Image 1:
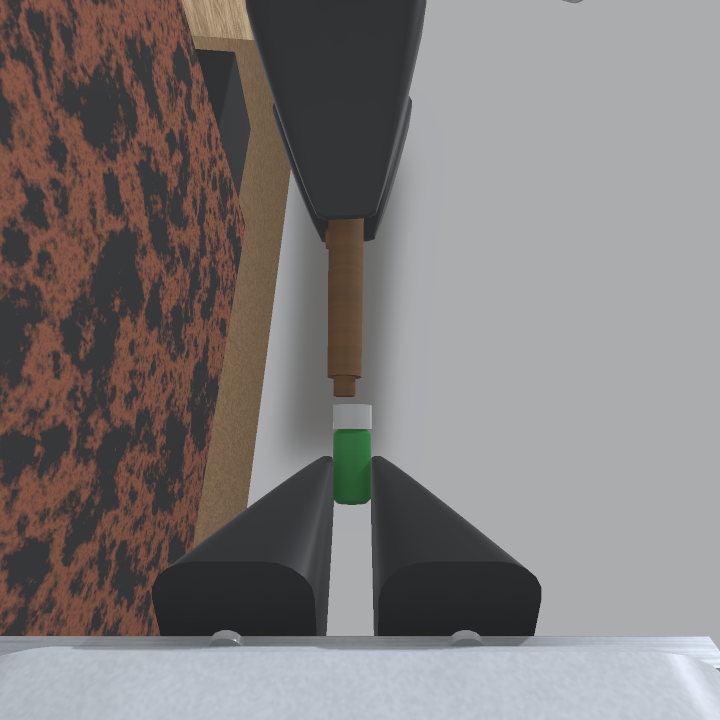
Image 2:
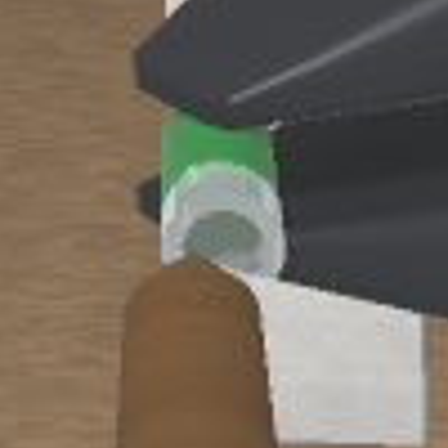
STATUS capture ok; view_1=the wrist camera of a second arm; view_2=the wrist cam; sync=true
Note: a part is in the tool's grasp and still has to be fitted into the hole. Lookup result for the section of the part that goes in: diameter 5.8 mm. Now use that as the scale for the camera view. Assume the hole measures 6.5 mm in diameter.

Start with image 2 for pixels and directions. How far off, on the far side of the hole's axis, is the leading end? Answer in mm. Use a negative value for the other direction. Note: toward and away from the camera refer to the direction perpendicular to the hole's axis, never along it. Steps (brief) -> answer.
Image 2: leading end at [191, 289], hole at [223, 249]
Image 1: leading end at [344, 396], hole at [352, 405]
Let g be the gap along the axis, d the offset away from image 2's camera, and s the offset to the right in image 2
s ≈ -2.7 mm
In image 2 it looks 2.9 mm out along the axis: 0.41 g + 0.91 d + 0.02 s = 2.9
In image 1 it looks 2.3 mm out along the axis: 1.0 g + 0.07 s = 2.3
Solving: g = 2.5 mm, d = 2.1 mm
=> 2.1
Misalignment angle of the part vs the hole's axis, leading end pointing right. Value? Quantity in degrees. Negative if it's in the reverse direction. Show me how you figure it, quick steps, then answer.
Leading end at [191, 289]
20 mm back along its center line: [195, 414]
If it were straight, that would be at [195, 414]
The difference has a component of 0.3 px left
At about 14.63 px/mm, that's 0.3 / 14.63 = 0.0 mm
Its back end leans asin(0.0 / 20) = 0° that way
=> 0
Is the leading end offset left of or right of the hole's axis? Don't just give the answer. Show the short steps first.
Leading end at [191, 289], hole at [223, 249]
Gap along the axis ≈ 2.5 mm
Pushed straight in, it lands at [190, 275]
Its miss has a component of 34.1 px left
Scale that way ≈ 12.82 px/mm
Offset = 34.1 / 12.82 = 2.7 mm
=> Left
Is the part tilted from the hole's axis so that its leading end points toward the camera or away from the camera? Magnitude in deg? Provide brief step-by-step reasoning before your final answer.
Leading end at [191, 289]
20 mm back along its center line: [195, 414]
If it were straight, that would be at [195, 414]
The difference has a component of 0.6 px toward the camera
At about 12.97 px/mm, that's 0.6 / 12.97 = 0.0 mm
Its back end leans asin(0.0 / 20) = 0° that way
=> 0°
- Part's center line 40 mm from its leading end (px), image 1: [345, 250]
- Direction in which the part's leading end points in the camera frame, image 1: [-0.01, 0.99, -0.17]
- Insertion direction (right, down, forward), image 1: [0.00, 0.99, -0.16]
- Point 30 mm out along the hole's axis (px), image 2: [236, 439]
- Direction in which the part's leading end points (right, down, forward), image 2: [-0.05, -0.34, 0.94]
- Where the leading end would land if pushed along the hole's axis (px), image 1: [344, 406]
